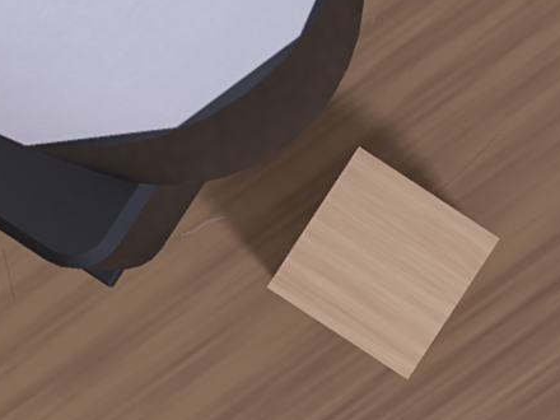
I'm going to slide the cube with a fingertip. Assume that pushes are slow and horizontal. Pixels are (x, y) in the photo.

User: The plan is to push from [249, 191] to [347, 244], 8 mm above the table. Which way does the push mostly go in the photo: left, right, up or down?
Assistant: right

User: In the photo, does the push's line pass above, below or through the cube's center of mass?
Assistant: Through it

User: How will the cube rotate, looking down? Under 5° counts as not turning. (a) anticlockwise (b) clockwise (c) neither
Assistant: c
